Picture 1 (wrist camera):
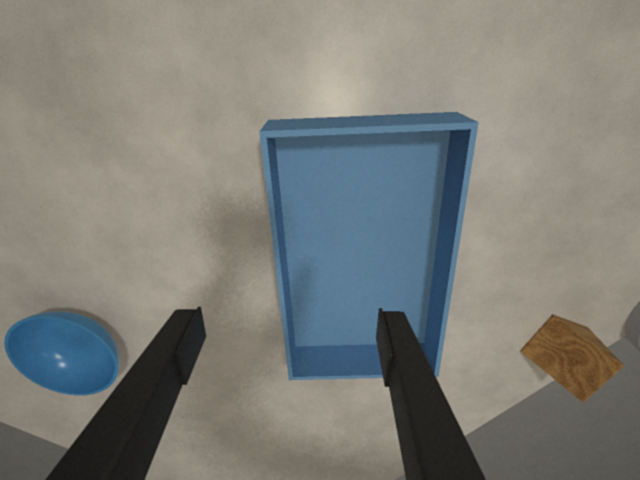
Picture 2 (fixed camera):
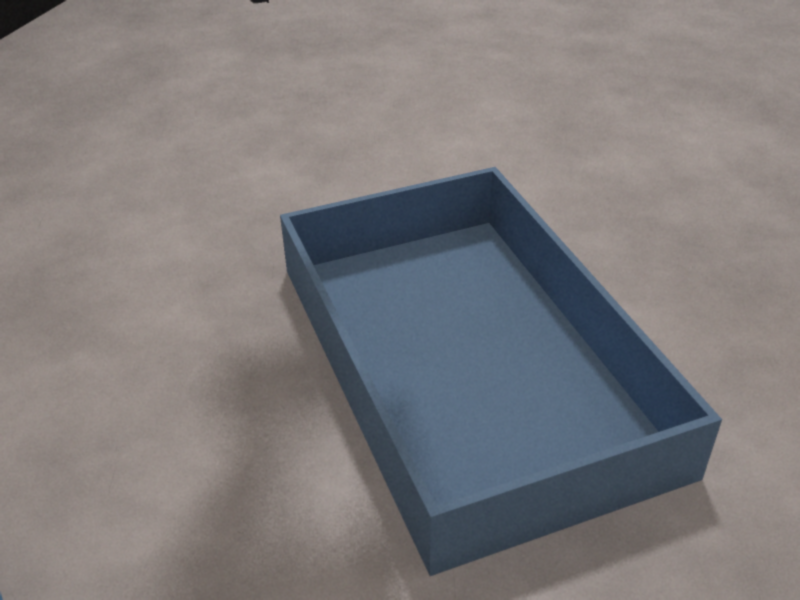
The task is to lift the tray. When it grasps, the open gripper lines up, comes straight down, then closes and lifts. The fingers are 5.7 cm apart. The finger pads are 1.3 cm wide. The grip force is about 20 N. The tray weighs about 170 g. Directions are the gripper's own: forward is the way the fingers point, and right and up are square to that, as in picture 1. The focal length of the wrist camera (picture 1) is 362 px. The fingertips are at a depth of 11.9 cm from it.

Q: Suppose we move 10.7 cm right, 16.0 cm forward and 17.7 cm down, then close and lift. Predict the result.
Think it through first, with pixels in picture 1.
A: Open fingertips: (393, 354) and (453, 355)
Their height above the table: 1.7 cm
Way in: a finger hits the tray at (397, 377).
Answer: A finger hits the tray on the way in.
